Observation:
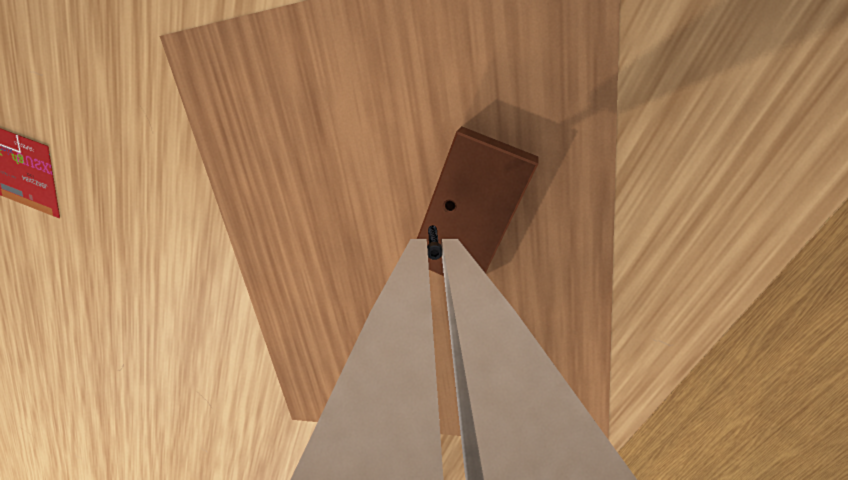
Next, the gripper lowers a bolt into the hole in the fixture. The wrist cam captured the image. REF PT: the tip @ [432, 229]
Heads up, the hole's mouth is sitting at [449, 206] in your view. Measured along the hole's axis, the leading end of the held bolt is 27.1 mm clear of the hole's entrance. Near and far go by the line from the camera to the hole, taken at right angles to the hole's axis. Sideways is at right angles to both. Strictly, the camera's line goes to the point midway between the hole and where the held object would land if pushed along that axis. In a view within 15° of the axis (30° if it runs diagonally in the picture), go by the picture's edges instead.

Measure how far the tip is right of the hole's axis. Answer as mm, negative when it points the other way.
-1.4

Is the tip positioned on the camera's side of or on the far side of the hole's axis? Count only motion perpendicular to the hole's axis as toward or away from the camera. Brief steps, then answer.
Tip at [432, 229], hole at [449, 206]
Gap along the axis ≈ 27.1 mm
Pushed straight in, it lands at [444, 209]
Its miss has a component of 4.8 px away from the camera
Scale that way ≈ 1.91 px/mm
Offset = 4.8 / 1.91 = 2.5 mm
Answer: far side

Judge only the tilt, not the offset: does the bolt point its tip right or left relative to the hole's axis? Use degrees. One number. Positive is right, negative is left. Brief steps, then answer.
Tip at [432, 229]
20 mm back along its center line: [434, 248]
If it were straight, that would be at [421, 247]
The difference has a component of 11.7 px right
At about 2.56 px/mm, that's 11.7 / 2.56 = 4.6 mm
Its rear end leans asin(4.6 / 20) = 13° that way, so its tip points left
Answer: -13
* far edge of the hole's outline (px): [447, 210]
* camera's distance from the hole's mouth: 20.4 cm
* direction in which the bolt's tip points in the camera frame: [0.00, -0.42, 0.91]
